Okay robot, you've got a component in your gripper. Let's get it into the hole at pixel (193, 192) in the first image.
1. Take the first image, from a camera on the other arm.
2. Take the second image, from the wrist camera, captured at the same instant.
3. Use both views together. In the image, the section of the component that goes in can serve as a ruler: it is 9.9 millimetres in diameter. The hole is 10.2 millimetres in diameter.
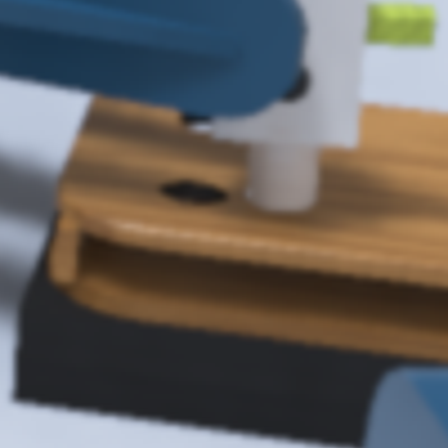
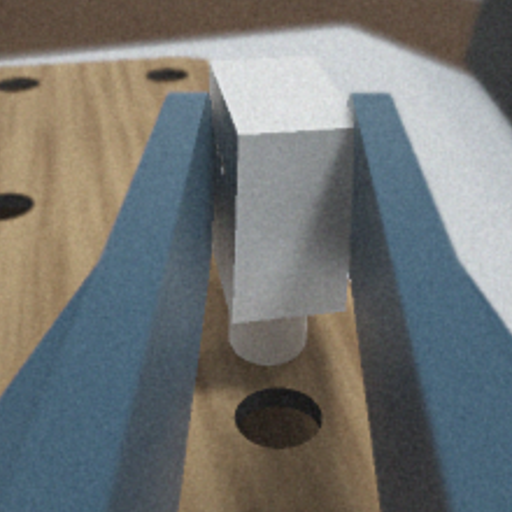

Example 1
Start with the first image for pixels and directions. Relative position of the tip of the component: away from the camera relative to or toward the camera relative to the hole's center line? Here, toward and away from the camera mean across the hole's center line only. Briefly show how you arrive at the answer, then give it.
The first image: tip at x=281, y=199, hole at x=193, y=192
The second image: tip at x=267, y=339, hole at x=278, y=416
Let g be the gap along the axis, d the offset away from the first image's camera, and s the offset to the right in the first image
s ≈ 12.7 mm
In the first image it looks 0.4 mm out along the axis: 0.93 g + 0.36 d - 0.01 s = 0.4
In the second image it looks -1.6 mm across the axis (right is positive): -0.97 d - 0.24 s = -1.6
Solving: g = 1.1 mm, d = -1.5 mm
Final answer: toward

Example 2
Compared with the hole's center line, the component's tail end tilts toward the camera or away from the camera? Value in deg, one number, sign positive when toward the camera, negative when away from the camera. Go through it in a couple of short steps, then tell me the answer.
If it were straight, the component would be seen about 69° from end-on
It's seen about 68° from end-on
Its tail end leans 69 - 68 = 1° toward the camera, so its tip points away from the camera
Final answer: 1

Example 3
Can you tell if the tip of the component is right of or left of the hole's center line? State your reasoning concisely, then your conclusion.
Tip at x=281, y=199, hole at x=193, y=192
Gap along the axis ≈ 1.2 mm
Pushed straight in, it lands at x=280, y=206
Its miss has a component of 87.7 px right
Scale that way ≈ 6.88 px/mm
Offset = 87.7 / 6.88 = 12.7 mm
Final answer: right

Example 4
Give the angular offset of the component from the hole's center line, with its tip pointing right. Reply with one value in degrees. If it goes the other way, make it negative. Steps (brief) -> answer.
Tip at x=281, y=199
10 mm back along its center line: x=285, y=134
If it were straight, that would be at x=289, y=134
The difference has a component of 4.5 px left
At about 7.04 px/mm, that's 4.5 / 7.04 = 0.6 mm
Its tail end leans asin(0.6 / 10) = 3° that way, so its tip points right
Final answer: 3

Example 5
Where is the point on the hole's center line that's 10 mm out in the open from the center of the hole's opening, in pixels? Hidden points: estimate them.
x=201, y=128

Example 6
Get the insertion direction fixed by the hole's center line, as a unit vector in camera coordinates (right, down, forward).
[-0.06, 0.92, 0.38]

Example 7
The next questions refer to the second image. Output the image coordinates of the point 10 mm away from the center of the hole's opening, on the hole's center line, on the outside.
x=279, y=342

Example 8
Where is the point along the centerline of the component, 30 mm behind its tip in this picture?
x=277, y=129

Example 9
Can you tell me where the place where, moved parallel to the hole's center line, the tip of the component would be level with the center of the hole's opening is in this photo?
x=267, y=347
